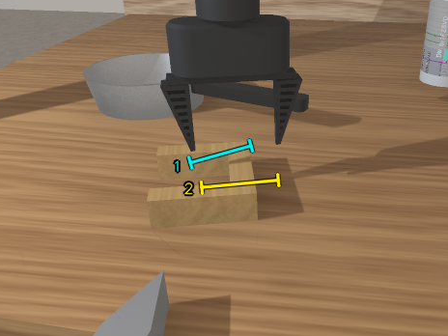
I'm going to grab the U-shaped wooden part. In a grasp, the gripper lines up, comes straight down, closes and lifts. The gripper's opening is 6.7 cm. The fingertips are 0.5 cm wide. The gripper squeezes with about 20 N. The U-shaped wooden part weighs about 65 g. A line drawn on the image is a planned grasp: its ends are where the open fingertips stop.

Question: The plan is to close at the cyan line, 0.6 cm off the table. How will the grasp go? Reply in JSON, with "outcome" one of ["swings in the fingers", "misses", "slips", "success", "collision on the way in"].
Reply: {"outcome": "collision on the way in"}
